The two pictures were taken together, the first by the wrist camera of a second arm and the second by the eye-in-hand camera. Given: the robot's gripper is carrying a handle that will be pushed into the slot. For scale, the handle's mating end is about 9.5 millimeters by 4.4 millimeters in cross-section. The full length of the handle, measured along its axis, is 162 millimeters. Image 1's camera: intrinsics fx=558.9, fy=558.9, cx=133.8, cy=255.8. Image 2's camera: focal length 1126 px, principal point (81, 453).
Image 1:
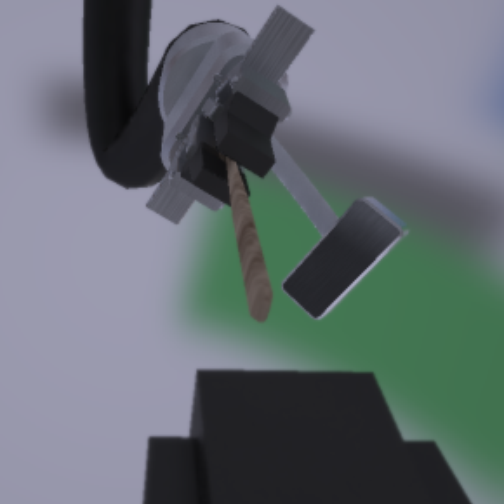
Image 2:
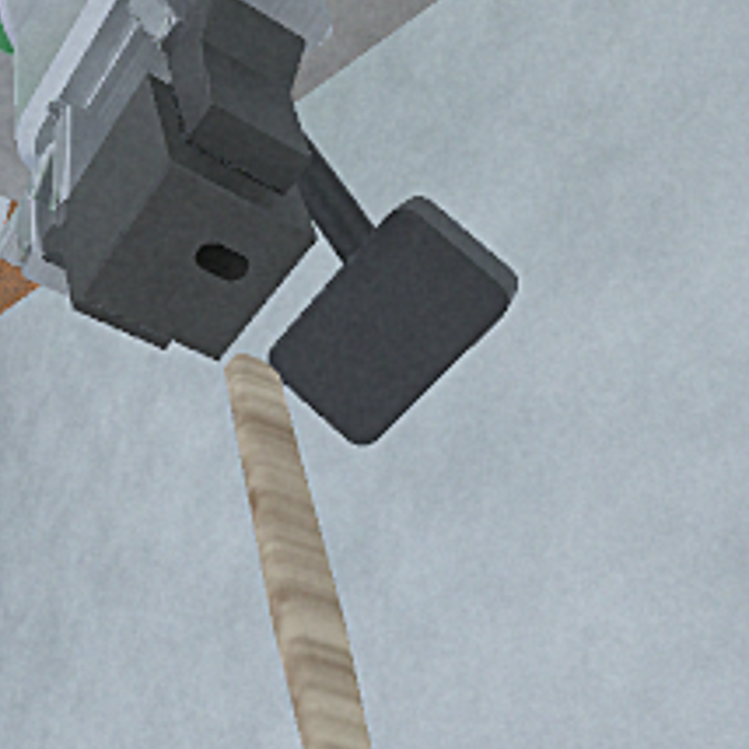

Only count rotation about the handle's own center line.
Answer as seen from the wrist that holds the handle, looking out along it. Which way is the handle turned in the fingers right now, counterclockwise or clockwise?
Clockwise
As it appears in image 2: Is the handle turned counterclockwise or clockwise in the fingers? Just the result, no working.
Clockwise
